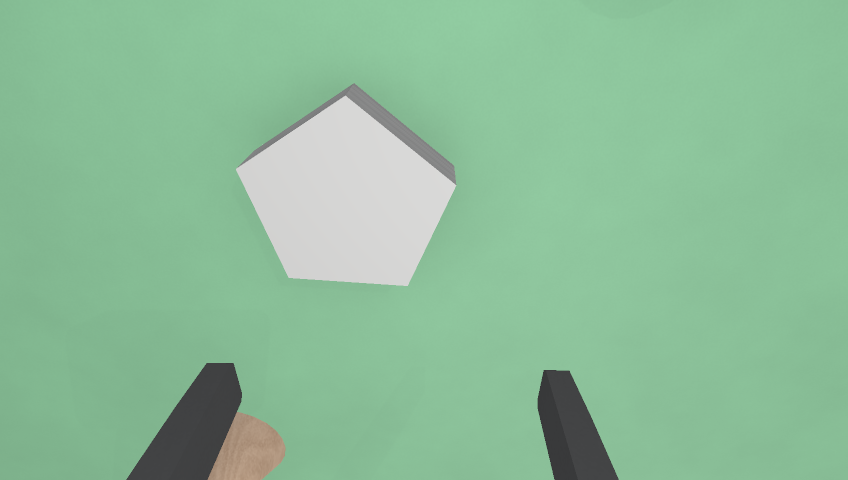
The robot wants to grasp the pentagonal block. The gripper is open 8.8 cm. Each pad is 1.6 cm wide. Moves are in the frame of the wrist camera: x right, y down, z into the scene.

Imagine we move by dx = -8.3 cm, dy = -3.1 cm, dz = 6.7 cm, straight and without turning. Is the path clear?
No.

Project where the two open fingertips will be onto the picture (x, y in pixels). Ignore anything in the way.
[112, 261] and [312, 266]

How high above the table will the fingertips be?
0.6 cm

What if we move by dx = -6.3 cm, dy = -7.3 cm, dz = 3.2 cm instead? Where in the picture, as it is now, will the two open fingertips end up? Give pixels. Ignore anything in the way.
[101, 148] and [344, 153]
